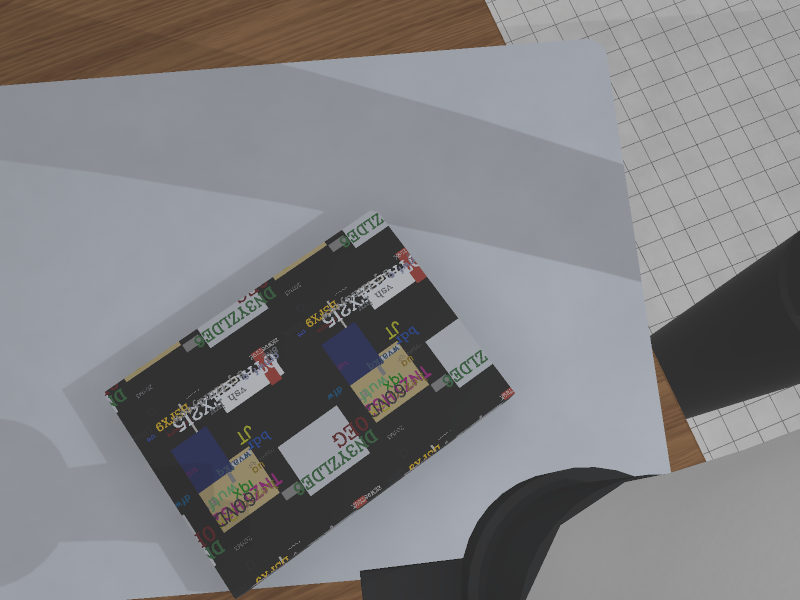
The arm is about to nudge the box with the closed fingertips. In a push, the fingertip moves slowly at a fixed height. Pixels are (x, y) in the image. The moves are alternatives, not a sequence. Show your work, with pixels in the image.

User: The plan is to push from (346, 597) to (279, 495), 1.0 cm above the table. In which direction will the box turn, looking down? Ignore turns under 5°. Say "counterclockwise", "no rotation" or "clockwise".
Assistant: Center of mass: (311, 395)
Looking along the push, its line passes 4.8 cm left of the center of mass.
Pushing on the left turns it clockwise.
Answer: clockwise

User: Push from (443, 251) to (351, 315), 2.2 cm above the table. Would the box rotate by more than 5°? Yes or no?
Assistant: Center of mass: (311, 395)
Looking along the push, its line passes 2.4 cm right of the center of mass.
Pushing on the right turns it counterclockwise.
Answer: Yes
